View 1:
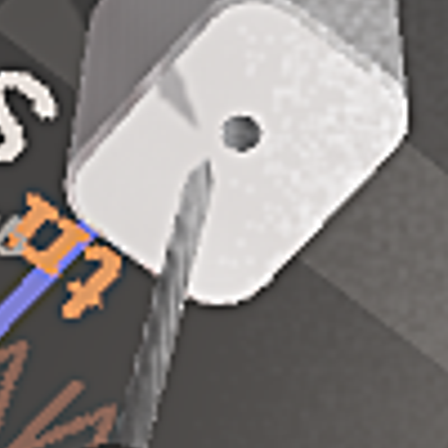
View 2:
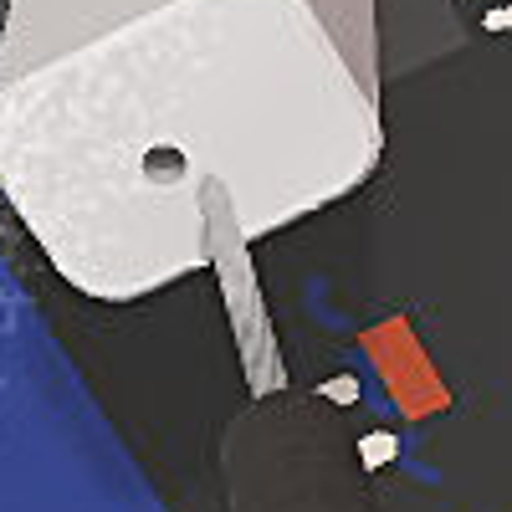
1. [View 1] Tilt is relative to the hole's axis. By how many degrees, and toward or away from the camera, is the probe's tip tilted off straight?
6 degrees, toward the camera.
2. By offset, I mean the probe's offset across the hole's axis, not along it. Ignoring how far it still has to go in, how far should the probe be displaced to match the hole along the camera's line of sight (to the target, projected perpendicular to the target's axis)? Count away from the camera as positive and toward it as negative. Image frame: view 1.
-1.5 mm
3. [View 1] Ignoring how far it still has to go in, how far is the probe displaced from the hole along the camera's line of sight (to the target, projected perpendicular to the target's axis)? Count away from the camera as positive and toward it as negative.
+1.5 mm
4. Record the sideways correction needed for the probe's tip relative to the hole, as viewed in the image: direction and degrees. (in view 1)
Left, 7°
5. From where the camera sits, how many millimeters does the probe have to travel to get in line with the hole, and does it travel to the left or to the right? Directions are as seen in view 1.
2.8 mm, to the right
